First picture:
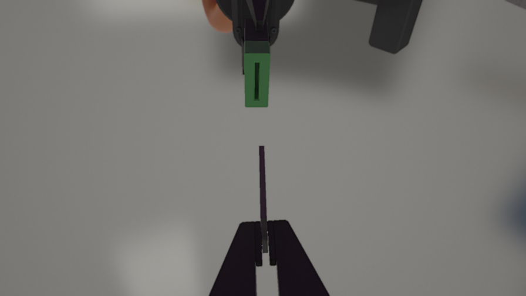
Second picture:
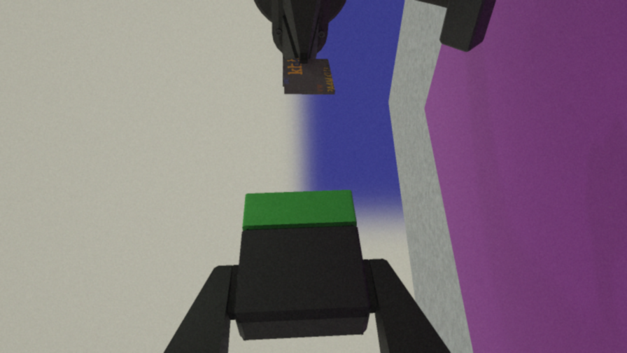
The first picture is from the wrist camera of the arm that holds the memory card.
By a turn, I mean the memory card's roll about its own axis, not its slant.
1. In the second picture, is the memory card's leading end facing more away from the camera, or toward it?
Toward
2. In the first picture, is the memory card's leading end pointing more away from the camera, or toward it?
Away
